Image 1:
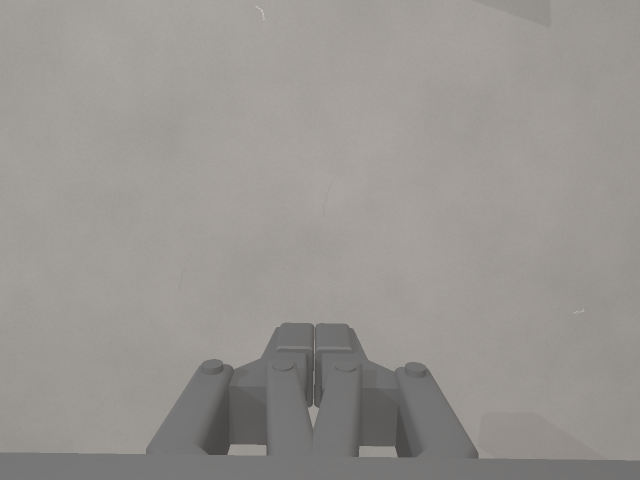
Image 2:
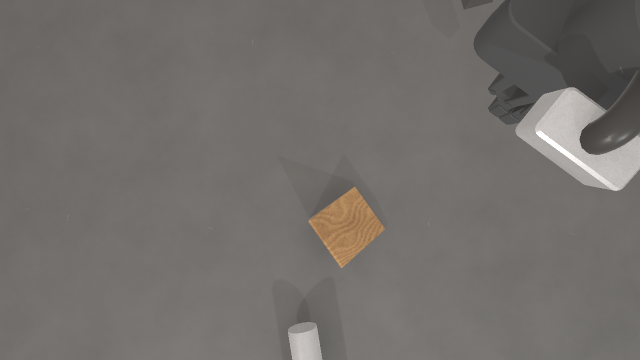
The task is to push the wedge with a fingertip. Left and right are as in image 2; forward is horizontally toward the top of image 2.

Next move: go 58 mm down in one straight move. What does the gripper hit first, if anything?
The table
